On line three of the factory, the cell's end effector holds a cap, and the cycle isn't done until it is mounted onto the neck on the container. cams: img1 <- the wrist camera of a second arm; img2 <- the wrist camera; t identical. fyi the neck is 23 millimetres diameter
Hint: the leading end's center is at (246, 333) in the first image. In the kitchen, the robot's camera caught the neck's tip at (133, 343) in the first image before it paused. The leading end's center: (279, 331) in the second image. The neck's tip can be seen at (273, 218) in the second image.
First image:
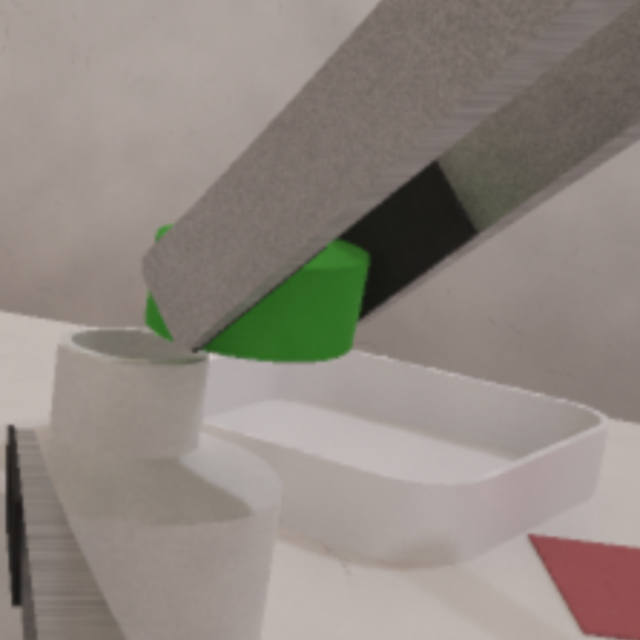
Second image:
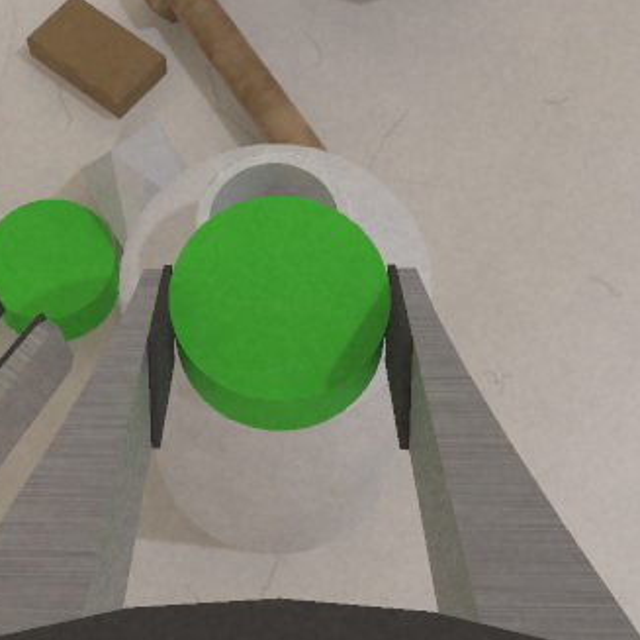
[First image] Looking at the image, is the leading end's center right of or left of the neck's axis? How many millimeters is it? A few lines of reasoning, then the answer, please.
Leading end at (246, 333), neck at (133, 343)
Gap along the axis ≈ 6.3 mm
Pushed straight on, it lands at (240, 376)
Its miss has a component of 109.9 px right
Scale that way ≈ 6.99 px/mm
Offset = 109.9 / 6.99 = 15.7 mm
Answer: Right, 15.7 mm
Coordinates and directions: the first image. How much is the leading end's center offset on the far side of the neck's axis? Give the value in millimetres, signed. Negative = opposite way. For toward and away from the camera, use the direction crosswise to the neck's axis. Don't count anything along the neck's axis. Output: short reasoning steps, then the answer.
The first image: leading end at (246, 333), neck at (133, 343)
The second image: leading end at (279, 331), neck at (273, 218)
Let g be the gap along the axis, d the offset away from the first image's camera, and s the offset to the right in the first image
s ≈ 15.7 mm
In the first image it looks 2.9 mm out along the axis: 0.97 g + 0.23 d - 0.01 s = 2.9
In the second image it looks 0.7 mm across the axis (right is positive): 0.74 d + 0.67 s = 0.7
Solving: g = 6.3 mm, d = -13.3 mm
Answer: -13.3
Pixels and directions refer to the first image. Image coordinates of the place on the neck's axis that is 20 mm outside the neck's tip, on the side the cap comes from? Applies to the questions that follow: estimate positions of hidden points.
(148, 211)
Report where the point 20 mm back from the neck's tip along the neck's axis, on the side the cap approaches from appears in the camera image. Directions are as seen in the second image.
(273, 147)
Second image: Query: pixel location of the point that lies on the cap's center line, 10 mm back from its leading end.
(279, 303)
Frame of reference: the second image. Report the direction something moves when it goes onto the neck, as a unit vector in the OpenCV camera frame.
[0.06, 0.44, 0.90]
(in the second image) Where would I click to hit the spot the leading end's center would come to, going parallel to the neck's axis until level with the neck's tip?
(279, 349)
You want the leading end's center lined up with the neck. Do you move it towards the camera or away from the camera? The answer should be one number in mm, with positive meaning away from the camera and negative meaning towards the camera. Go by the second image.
20.7
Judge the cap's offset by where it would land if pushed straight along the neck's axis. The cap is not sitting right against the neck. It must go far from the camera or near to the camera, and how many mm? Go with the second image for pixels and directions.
Far from the camera, by 20.7 mm.
